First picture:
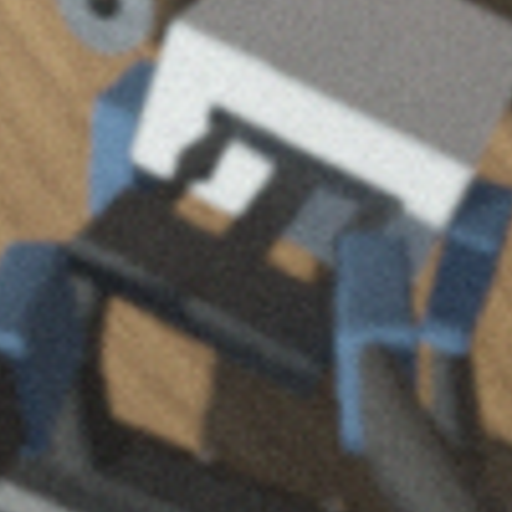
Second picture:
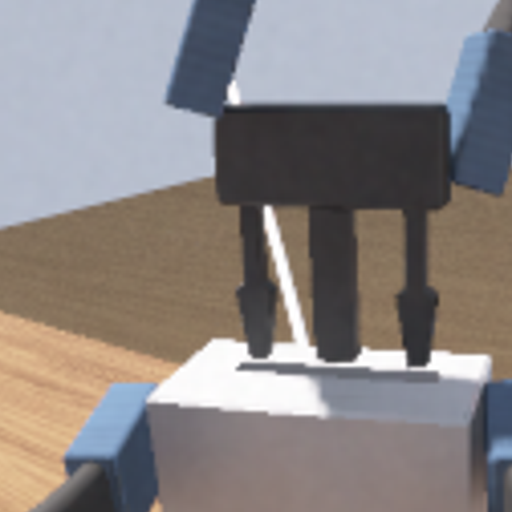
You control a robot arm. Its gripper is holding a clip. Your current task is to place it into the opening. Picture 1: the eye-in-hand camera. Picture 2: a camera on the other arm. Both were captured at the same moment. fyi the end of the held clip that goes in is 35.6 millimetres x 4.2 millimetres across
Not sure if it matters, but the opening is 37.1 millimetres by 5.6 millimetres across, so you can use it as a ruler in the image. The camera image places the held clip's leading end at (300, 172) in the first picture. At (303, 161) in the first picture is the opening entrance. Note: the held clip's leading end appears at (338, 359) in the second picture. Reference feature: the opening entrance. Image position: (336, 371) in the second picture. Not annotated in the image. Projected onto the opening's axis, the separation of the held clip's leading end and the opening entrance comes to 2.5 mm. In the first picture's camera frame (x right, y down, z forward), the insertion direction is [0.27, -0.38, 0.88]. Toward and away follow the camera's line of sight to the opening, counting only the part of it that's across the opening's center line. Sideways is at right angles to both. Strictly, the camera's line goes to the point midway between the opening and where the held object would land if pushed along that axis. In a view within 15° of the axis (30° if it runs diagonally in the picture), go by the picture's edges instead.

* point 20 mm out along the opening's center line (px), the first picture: (257, 220)
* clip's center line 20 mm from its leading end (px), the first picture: (254, 232)
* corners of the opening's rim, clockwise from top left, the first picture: (211, 98), (408, 199), (396, 225), (201, 125)
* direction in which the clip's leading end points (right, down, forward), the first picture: [0.27, -0.38, 0.88]
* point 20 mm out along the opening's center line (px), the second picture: (330, 262)
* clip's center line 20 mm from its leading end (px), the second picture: (333, 249)
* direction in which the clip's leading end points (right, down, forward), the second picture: [0.01, 0.98, 0.22]
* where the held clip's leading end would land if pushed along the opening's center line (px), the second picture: (339, 372)
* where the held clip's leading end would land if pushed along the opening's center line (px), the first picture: (305, 165)

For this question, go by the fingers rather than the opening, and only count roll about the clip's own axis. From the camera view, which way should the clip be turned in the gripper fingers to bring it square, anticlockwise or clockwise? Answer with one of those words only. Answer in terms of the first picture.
anticlockwise

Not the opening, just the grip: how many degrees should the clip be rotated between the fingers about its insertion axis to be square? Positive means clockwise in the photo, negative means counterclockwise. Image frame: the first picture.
-23°

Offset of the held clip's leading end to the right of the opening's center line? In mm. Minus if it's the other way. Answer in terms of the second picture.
+0.5

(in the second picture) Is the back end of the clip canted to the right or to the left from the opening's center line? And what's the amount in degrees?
0°
